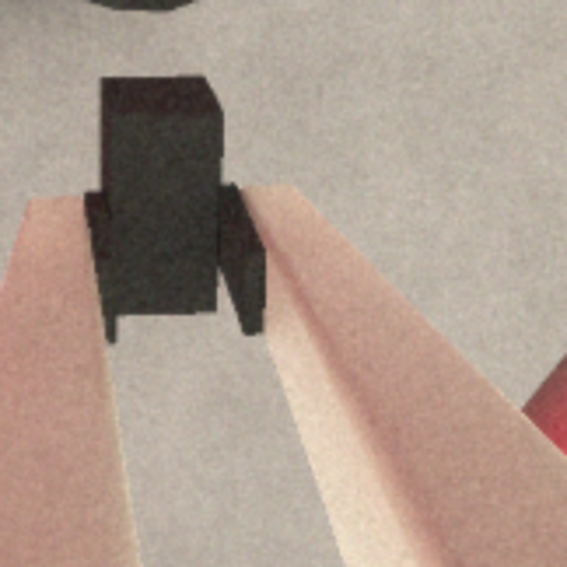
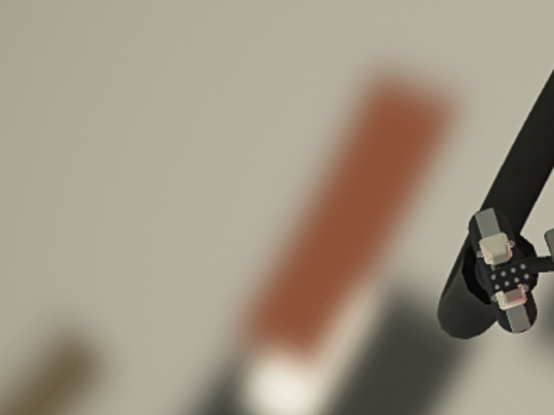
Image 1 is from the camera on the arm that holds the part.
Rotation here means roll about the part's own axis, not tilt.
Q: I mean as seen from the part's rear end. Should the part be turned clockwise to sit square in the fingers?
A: no
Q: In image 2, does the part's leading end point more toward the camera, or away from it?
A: toward
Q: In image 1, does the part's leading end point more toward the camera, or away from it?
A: away
